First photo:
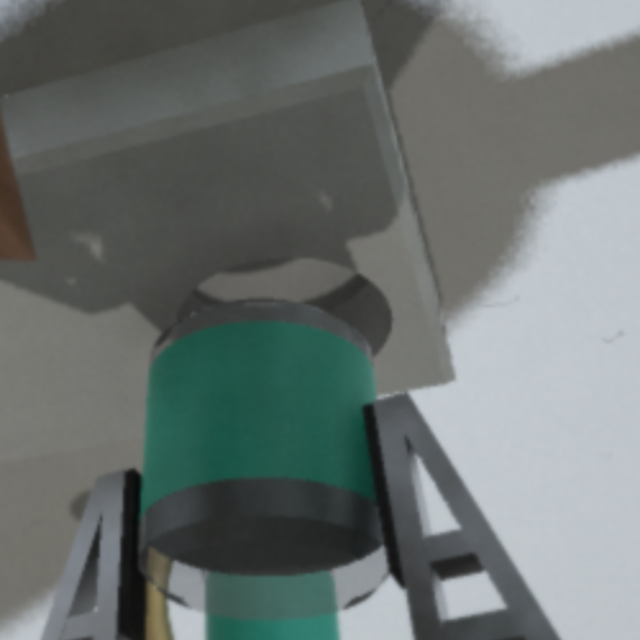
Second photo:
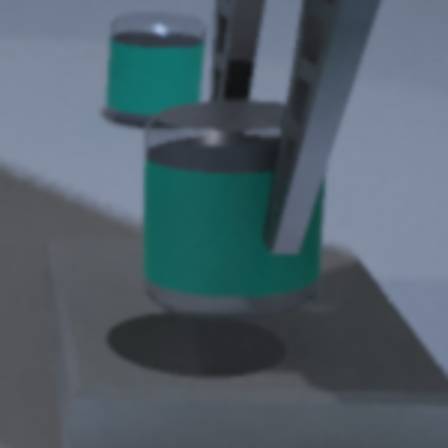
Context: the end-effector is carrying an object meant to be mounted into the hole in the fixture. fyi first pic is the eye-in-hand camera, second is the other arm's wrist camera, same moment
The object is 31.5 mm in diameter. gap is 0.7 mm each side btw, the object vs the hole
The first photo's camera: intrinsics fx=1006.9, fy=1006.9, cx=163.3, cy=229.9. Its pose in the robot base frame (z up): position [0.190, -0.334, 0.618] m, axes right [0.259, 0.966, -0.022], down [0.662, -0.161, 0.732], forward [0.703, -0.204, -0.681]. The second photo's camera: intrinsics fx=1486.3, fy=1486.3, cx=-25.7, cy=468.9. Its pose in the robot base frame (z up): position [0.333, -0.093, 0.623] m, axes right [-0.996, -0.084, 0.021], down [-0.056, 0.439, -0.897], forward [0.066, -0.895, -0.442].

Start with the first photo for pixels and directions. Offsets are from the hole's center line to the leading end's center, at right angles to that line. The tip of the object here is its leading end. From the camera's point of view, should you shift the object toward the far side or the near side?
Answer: The far side
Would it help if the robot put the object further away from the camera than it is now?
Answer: Yes
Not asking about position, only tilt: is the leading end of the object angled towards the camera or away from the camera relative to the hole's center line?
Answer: Towards
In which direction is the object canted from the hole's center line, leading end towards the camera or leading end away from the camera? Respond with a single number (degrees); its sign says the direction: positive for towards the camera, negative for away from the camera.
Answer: 4
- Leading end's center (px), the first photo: (259, 353)
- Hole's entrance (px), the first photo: (282, 328)
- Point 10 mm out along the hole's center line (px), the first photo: (286, 383)
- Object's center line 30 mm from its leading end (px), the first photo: (264, 560)
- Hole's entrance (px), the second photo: (195, 343)
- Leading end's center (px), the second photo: (230, 297)
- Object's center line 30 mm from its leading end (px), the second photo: (235, 131)
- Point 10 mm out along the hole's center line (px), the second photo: (200, 291)
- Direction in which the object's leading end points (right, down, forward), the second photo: [0.04, 0.91, 0.41]
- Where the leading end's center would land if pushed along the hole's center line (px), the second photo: (226, 339)
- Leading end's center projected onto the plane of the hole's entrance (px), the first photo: (257, 308)
